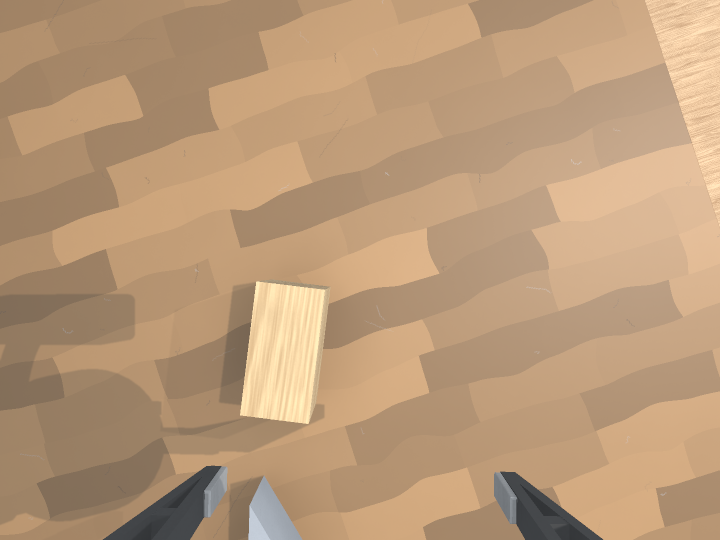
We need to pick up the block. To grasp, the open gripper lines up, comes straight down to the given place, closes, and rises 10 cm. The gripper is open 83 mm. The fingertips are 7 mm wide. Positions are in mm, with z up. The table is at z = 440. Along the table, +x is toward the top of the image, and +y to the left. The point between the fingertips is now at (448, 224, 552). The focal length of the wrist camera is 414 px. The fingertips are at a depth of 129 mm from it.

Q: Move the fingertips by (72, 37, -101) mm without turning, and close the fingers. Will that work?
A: No.
